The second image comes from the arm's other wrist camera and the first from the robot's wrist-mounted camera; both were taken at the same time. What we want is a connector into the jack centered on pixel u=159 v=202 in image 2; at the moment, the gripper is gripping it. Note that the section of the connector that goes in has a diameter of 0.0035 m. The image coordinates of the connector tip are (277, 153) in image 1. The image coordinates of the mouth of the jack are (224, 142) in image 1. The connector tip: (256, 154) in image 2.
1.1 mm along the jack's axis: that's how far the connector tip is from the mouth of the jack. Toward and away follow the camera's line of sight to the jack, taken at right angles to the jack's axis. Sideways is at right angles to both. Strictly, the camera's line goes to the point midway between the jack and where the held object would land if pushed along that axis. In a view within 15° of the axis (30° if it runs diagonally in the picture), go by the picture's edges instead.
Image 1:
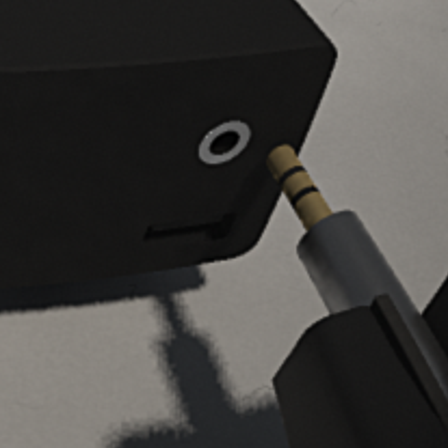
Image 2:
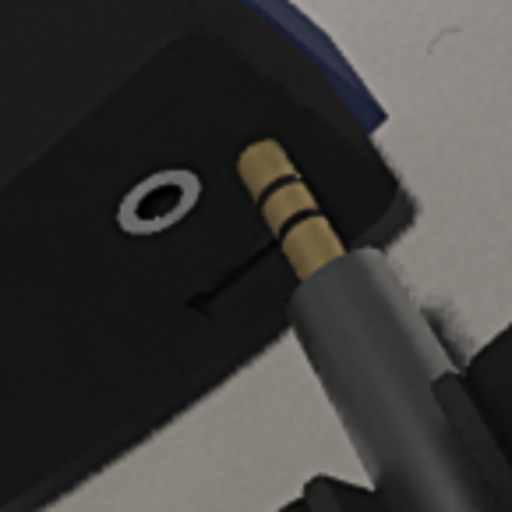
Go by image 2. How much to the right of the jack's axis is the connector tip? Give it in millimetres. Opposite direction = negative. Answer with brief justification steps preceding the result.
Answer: Tip at (256, 154), jack at (159, 202)
Gap along the axis ≈ 1.1 mm
Pushed straight in, it lands at (250, 144)
Its miss has a component of 108.0 px right
Scale that way ≈ 13.8 px/mm
Offset = 108.0 / 13.8 = 7.8 mm
So: +7.8
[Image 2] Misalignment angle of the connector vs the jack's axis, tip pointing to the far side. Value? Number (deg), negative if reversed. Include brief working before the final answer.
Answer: Tip at (256, 154)
30 mm back along its center line: (438, 471)
If it were straight, that would be at (438, 471)
The difference has a component of 0.0 px to the near side
At about 5.76 px/mm, that's 0.0 / 5.76 = 0.0 mm
Its tail end leans asin(0.0 / 30) = 0° that way
So: 0
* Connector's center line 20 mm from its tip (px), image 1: (351, 274)
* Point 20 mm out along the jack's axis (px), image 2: (260, 407)
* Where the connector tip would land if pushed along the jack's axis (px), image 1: (273, 148)
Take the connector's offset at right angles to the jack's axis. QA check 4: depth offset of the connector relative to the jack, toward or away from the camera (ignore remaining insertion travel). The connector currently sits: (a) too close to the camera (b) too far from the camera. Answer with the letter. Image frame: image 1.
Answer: b
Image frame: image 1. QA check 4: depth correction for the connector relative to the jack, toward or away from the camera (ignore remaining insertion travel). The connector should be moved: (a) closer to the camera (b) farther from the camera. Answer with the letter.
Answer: a
